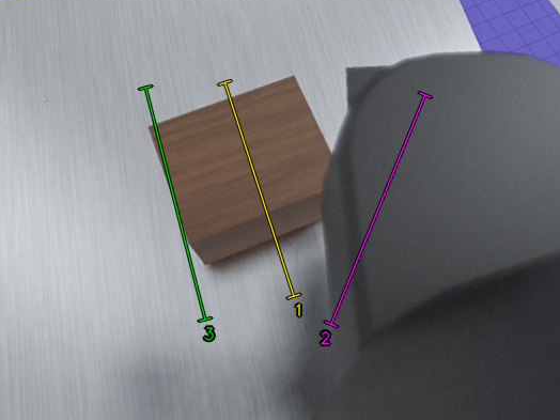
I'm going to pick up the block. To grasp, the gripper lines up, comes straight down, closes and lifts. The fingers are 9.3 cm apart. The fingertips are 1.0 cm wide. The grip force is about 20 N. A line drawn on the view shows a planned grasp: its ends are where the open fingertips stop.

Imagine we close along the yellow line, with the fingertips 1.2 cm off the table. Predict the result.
It's held firmly, and lifts cleanly.
